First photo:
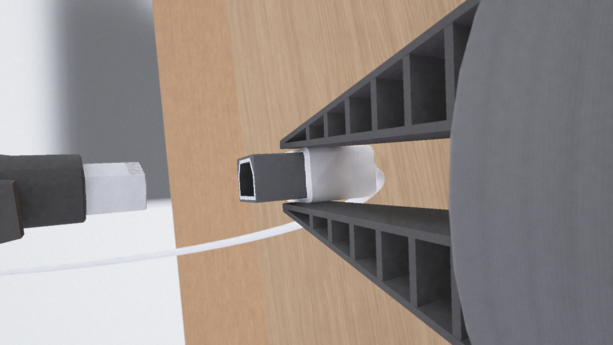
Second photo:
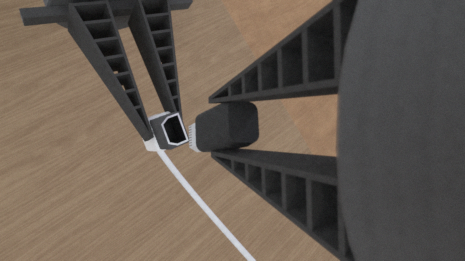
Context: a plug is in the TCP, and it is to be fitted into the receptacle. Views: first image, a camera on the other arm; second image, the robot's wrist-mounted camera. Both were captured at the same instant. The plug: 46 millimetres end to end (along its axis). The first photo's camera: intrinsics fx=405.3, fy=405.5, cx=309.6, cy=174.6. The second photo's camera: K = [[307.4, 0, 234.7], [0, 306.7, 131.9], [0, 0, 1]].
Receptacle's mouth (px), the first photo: (246, 179)
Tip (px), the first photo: (142, 183)
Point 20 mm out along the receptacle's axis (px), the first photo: (180, 183)
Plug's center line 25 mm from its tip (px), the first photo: (41, 189)
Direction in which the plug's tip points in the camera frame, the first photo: [0.85, -0.05, 0.52]
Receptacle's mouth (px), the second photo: (174, 130)
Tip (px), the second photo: (197, 137)
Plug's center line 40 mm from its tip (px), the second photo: (235, 124)
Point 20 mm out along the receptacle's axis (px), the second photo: (188, 129)
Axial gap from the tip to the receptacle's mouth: 30 mm
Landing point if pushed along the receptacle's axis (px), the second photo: (175, 138)
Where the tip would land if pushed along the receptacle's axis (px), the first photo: (242, 177)

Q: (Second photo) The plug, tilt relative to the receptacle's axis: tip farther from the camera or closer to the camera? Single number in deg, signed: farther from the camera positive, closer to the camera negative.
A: 2

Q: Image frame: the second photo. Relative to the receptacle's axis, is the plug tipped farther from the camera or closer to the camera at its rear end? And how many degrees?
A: Closer, 2°

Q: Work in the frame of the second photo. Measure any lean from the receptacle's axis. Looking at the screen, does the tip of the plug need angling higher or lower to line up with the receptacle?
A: Higher

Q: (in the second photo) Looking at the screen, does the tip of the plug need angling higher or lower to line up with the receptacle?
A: Higher

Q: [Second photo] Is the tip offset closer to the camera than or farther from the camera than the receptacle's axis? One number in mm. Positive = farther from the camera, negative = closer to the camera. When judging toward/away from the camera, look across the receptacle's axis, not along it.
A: 1

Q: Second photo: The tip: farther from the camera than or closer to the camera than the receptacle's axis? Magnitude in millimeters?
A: Farther, 1 mm

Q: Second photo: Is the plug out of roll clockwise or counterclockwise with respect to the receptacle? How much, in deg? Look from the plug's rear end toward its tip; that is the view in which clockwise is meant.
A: Clockwise, 23°

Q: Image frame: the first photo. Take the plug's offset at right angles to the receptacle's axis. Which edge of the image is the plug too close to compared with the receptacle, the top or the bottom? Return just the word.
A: top

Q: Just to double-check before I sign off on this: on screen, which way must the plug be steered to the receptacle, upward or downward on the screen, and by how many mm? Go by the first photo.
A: Downward, 1 mm

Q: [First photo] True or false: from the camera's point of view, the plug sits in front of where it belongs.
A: False

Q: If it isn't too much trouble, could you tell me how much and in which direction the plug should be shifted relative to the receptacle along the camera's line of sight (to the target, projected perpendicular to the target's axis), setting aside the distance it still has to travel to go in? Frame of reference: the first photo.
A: 5 mm toward the camera
